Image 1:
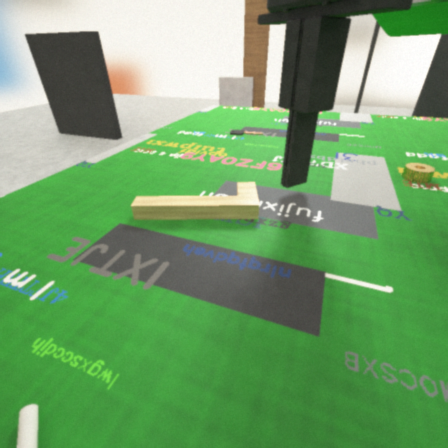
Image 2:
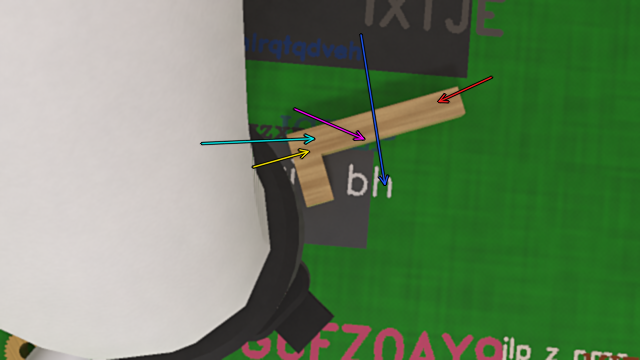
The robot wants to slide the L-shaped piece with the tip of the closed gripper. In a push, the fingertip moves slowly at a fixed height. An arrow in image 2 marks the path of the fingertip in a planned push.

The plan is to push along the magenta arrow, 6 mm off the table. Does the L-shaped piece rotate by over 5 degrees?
Yes
